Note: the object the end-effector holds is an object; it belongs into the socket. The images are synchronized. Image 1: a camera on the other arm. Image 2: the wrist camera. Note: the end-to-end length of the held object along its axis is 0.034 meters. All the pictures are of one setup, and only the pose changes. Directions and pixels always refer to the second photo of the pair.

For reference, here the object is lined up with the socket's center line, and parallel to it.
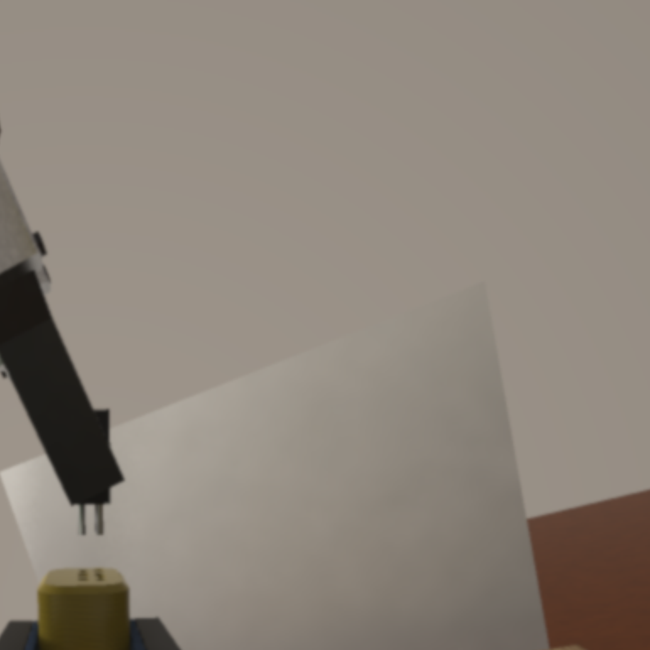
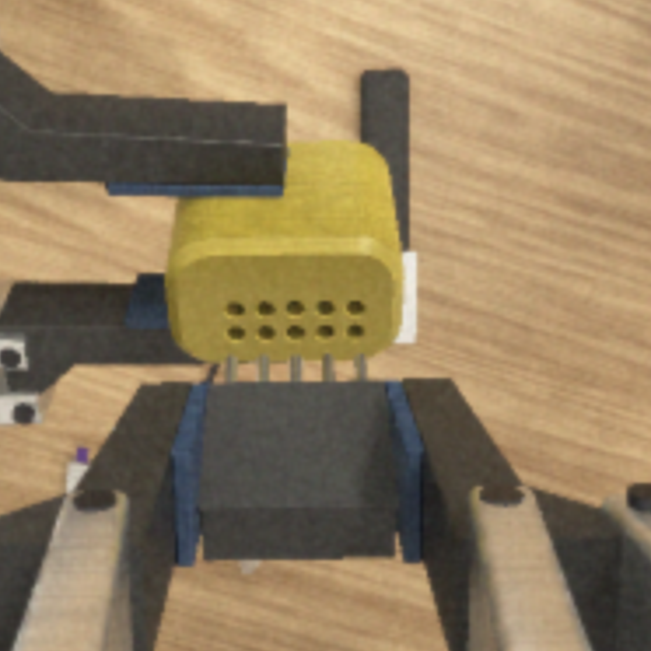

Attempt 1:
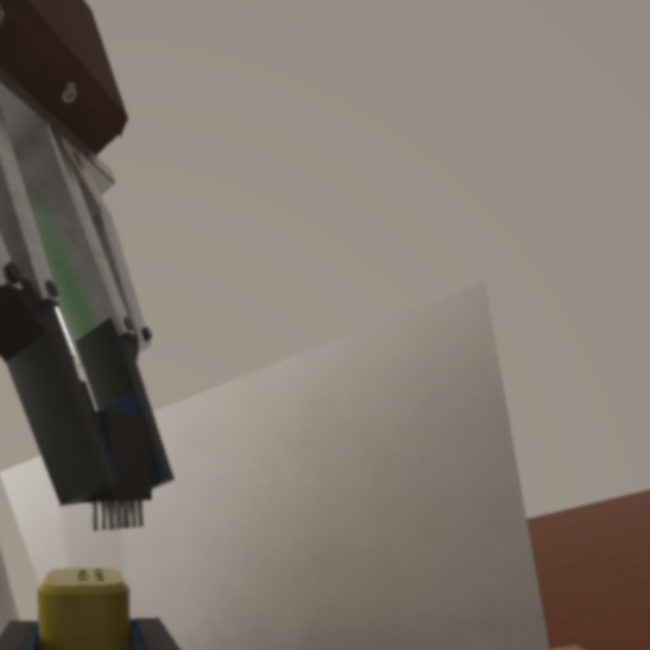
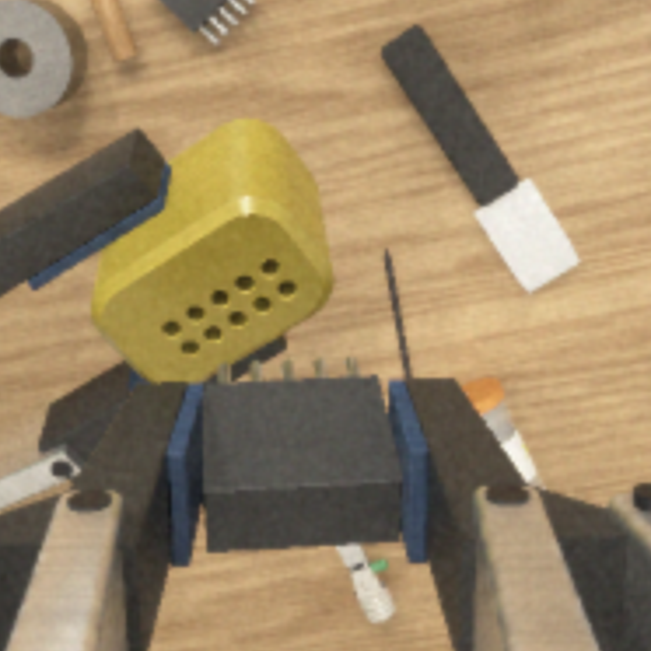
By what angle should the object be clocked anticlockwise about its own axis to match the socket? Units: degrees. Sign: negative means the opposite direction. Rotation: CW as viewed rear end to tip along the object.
+33
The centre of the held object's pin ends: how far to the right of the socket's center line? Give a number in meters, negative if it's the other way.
+0.009
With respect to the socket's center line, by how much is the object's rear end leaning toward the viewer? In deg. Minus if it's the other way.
+3
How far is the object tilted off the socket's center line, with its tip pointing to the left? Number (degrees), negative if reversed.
0
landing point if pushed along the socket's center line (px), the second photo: [283, 330]
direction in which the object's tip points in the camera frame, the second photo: [-0.06, -0.51, 0.86]
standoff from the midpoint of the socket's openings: 0.014 m

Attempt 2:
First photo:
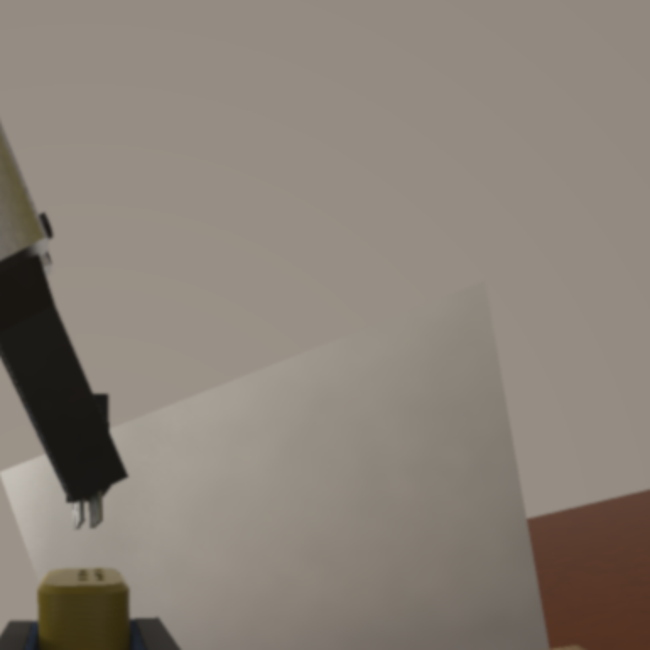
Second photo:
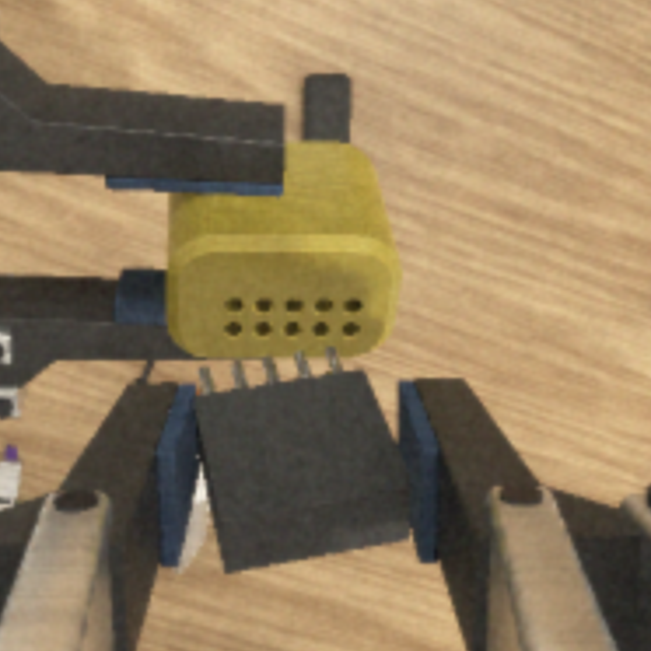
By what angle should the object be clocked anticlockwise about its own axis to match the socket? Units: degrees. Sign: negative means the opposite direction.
-4
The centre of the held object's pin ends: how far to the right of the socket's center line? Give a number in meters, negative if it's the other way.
-0.005
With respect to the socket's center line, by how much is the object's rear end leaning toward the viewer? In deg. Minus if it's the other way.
-1
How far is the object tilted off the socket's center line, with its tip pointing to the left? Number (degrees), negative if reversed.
+8
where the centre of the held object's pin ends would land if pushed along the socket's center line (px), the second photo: [262, 314]
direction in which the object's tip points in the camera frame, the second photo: [-0.22, -0.60, 0.77]
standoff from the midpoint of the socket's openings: 0.015 m

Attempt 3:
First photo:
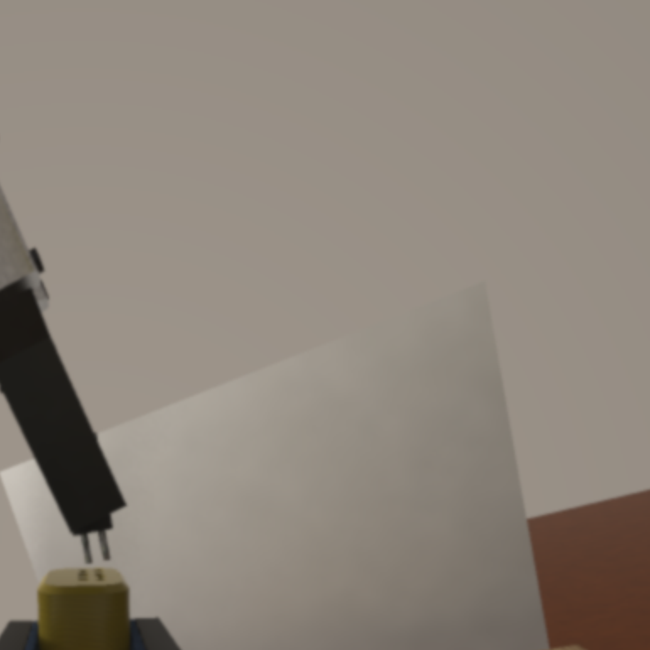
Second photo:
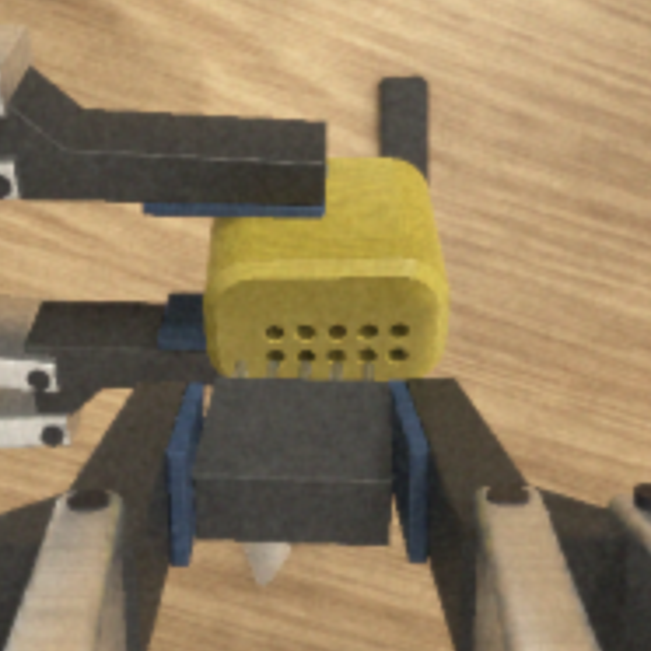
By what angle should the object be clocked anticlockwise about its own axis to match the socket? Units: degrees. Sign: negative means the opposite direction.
0
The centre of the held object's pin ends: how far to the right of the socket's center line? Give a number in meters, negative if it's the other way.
-0.005
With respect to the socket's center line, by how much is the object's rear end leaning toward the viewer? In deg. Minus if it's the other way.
+10
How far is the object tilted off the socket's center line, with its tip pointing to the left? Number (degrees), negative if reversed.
-3
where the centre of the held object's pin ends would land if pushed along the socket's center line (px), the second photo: [304, 353]
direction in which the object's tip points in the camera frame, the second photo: [0.07, -0.48, 0.88]
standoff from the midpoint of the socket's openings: 0.007 m

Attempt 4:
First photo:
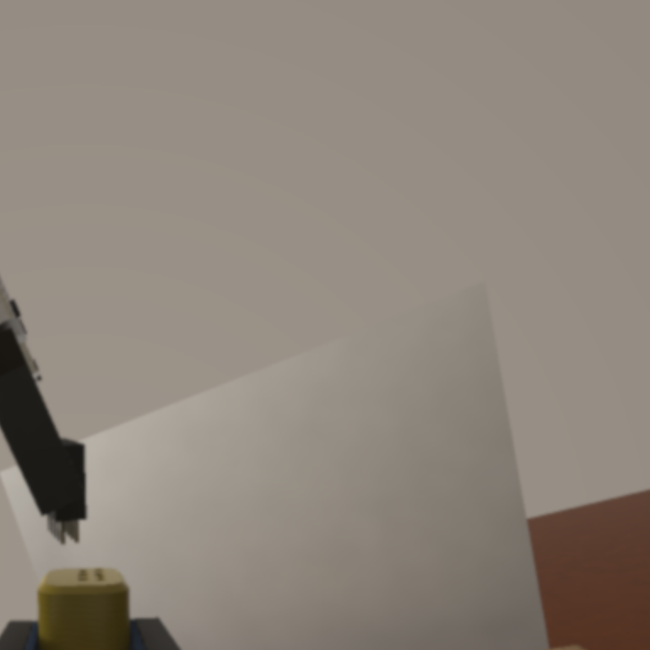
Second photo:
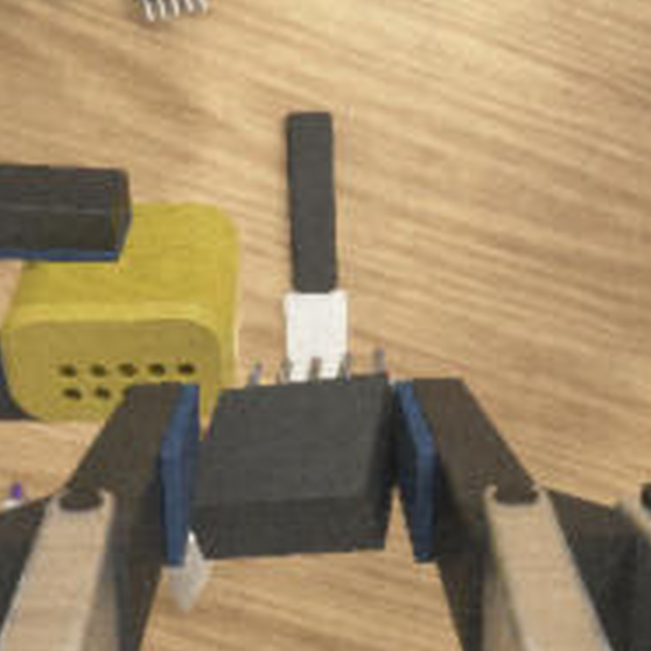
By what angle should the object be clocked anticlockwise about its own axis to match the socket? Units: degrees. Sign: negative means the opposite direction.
-16
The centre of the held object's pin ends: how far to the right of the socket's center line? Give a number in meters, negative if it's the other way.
+0.032
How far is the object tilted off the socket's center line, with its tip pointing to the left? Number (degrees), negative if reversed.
-11
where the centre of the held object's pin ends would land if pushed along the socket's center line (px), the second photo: [319, 335]
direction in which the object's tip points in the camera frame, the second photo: [0.19, -0.59, 0.79]
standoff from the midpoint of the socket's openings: 0.010 m

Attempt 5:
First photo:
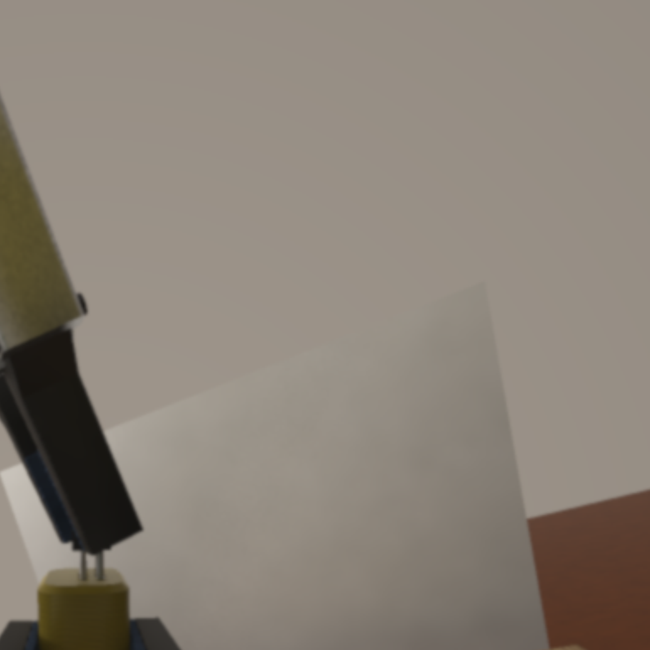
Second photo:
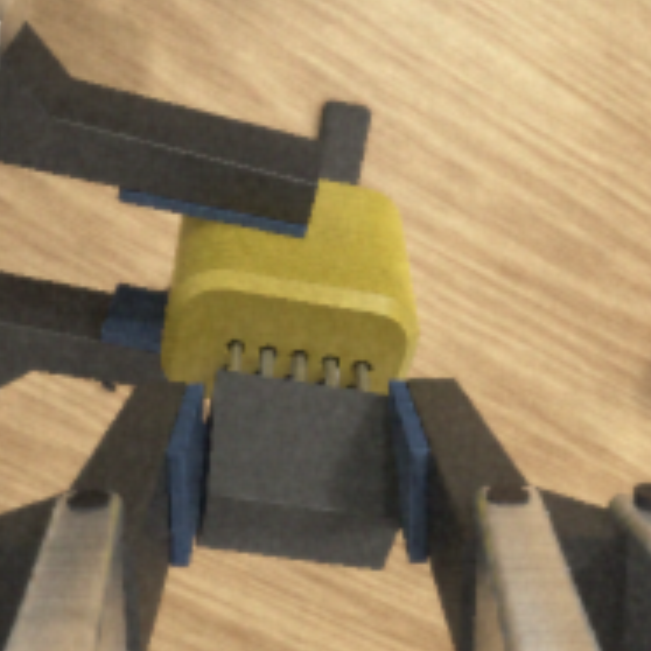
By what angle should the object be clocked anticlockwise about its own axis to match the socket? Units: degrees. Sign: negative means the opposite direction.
0
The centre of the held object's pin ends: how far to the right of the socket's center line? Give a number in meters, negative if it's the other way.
0.000
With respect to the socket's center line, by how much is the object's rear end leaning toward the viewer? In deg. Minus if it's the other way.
0
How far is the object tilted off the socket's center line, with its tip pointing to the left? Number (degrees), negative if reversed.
0
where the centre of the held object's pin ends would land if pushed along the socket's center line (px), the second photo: [295, 370]
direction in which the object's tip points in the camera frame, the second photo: [0.00, -0.62, 0.79]
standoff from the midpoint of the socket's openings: 0.000 m
